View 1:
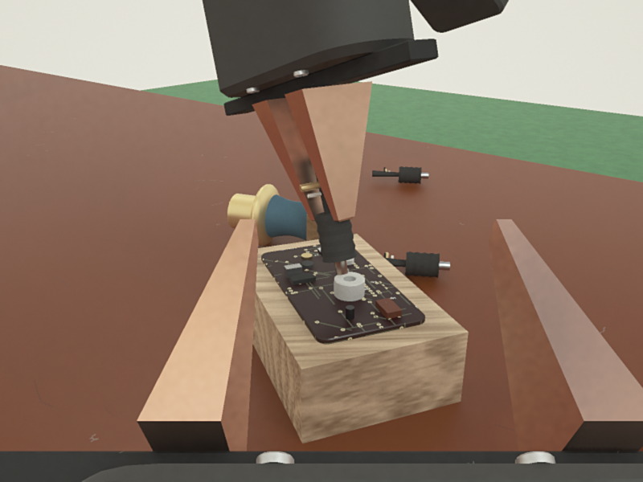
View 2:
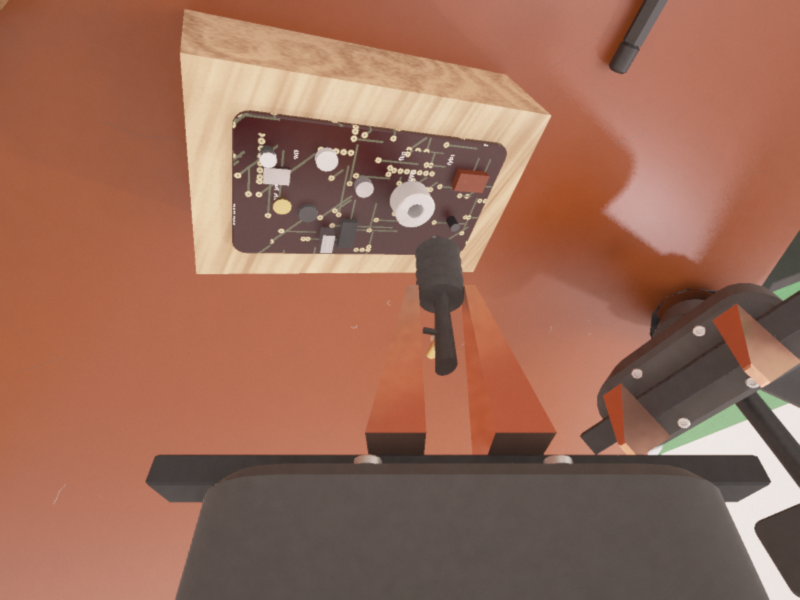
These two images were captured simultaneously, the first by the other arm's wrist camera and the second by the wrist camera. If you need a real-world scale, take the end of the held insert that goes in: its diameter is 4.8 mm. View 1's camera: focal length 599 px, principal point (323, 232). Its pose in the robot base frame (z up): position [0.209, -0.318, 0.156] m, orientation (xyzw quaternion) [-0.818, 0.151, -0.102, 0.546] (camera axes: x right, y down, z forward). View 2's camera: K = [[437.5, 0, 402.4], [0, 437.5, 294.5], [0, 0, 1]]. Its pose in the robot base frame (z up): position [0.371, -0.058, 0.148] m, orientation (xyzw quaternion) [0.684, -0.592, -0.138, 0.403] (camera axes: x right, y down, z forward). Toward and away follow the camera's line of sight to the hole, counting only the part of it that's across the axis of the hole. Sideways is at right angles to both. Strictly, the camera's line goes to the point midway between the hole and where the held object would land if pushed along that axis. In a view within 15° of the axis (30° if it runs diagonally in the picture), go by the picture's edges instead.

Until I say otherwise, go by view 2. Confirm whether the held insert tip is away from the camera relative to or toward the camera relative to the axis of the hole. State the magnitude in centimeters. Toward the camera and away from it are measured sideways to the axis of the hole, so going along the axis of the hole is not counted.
0.93 cm away
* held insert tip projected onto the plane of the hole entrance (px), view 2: (429, 228)
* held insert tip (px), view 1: (342, 273)
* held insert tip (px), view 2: (436, 241)
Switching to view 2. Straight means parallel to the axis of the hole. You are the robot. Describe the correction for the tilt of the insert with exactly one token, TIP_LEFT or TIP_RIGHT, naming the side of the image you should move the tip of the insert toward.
TIP_LEFT
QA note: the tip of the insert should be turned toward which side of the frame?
Left
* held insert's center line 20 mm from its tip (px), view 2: (440, 287)
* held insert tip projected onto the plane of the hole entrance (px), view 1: (342, 288)
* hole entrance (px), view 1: (349, 278)
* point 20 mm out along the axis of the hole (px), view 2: (437, 253)
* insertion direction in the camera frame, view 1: [0.00, 0.92, 0.38]
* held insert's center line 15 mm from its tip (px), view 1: (335, 236)
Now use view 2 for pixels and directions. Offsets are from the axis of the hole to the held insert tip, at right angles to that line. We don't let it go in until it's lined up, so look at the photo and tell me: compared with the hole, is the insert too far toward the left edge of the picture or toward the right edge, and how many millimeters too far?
Toward the right edge, 1.5 mm
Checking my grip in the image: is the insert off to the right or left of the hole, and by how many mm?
Right, 1.5 mm
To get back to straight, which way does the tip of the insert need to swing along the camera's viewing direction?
Toward the camera
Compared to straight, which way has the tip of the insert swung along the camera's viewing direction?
Away from the camera
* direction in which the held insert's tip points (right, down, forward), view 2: [0.00, -0.75, 0.67]
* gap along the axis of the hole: 0.65 cm
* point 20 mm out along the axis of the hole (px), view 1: (350, 233)
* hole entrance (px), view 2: (415, 211)
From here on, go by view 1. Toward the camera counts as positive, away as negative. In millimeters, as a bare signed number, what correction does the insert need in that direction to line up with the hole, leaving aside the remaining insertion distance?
-8.9
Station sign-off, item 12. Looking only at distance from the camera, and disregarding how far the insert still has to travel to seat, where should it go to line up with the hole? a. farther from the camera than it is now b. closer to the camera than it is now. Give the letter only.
a
